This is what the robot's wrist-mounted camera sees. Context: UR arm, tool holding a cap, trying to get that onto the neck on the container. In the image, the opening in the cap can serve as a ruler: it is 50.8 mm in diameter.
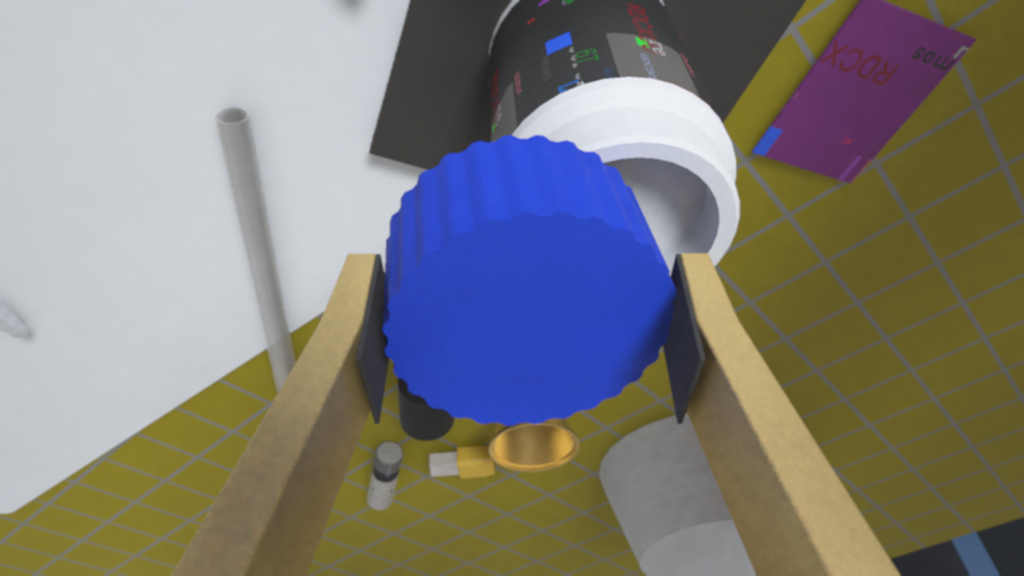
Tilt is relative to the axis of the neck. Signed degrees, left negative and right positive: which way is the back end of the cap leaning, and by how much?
+5°

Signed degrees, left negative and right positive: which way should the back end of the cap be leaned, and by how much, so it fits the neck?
-5°

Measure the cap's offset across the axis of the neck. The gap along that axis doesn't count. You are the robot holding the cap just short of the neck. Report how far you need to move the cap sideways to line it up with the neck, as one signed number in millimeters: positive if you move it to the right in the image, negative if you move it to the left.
+23 mm

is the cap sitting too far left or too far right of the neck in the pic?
too far left

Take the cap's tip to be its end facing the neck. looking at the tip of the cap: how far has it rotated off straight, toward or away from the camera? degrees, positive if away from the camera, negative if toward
+3°

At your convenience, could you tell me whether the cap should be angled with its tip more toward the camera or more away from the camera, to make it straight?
Toward

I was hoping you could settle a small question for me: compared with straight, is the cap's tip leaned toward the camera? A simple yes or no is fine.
No
